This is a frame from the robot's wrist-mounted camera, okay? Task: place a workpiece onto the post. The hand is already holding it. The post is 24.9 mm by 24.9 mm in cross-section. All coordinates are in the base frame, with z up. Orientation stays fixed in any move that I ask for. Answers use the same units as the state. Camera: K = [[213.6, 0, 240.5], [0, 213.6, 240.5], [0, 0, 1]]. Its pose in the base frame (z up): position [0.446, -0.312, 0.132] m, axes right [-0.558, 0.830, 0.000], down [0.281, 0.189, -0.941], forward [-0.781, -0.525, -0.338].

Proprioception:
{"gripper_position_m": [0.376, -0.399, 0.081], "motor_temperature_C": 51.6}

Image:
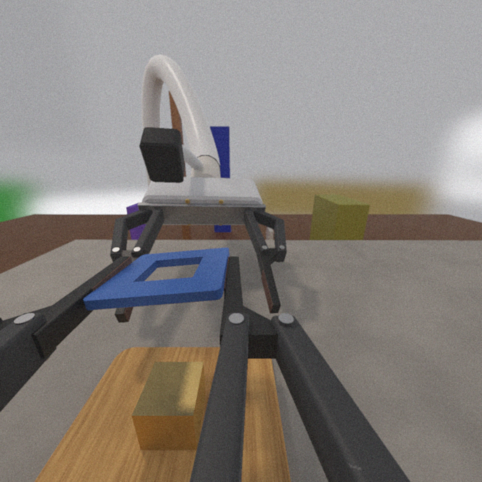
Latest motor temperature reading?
51.6 C
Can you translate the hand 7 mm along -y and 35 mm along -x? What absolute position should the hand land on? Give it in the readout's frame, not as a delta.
[0.341, -0.406, 0.081]
